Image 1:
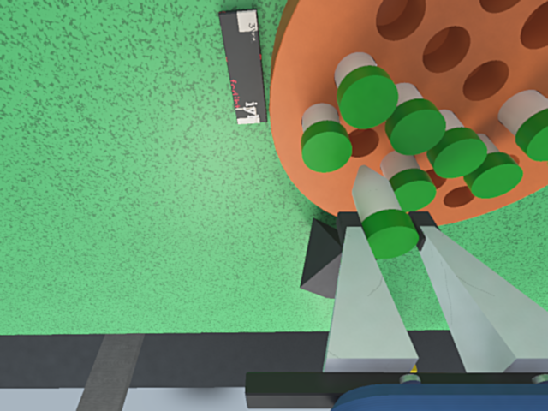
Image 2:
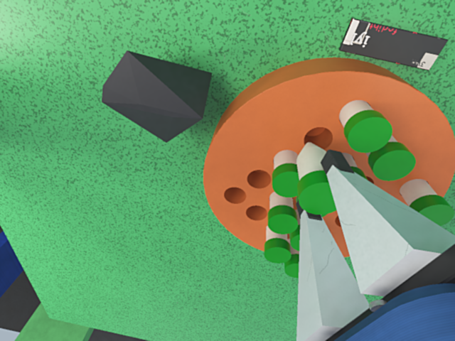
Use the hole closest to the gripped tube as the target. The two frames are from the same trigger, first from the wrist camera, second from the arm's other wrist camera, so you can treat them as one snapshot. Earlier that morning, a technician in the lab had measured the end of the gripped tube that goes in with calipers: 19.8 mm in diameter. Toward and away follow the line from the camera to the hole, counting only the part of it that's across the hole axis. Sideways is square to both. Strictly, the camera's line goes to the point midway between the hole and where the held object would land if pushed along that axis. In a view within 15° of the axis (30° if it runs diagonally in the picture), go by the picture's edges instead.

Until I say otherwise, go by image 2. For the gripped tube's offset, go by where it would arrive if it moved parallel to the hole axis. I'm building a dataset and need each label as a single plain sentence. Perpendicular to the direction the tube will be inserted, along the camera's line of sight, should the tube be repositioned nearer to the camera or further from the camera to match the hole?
It should be repositioned further from the camera.

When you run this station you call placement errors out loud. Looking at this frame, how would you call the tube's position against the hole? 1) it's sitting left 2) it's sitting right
1

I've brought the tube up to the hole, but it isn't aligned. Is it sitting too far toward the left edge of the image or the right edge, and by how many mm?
The left edge, 7 mm
